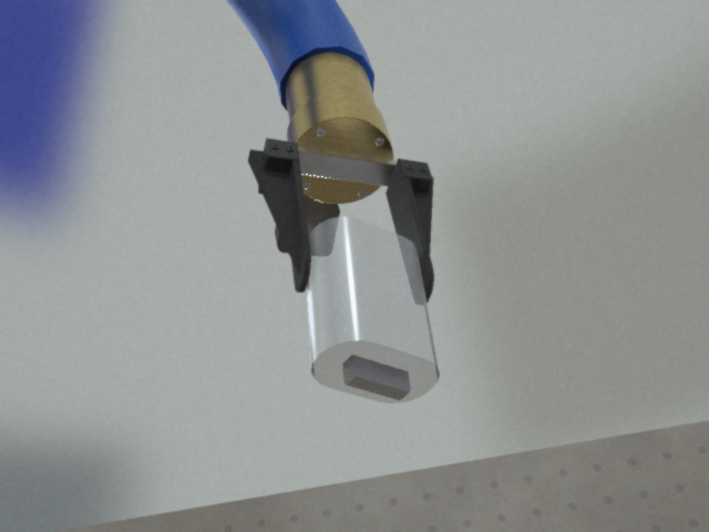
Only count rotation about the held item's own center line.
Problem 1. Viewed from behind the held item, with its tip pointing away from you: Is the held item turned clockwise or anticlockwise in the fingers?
anticlockwise
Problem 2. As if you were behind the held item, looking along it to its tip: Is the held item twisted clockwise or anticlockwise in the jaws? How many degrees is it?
17° anticlockwise
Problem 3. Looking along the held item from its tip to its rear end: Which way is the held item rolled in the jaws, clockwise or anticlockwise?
clockwise
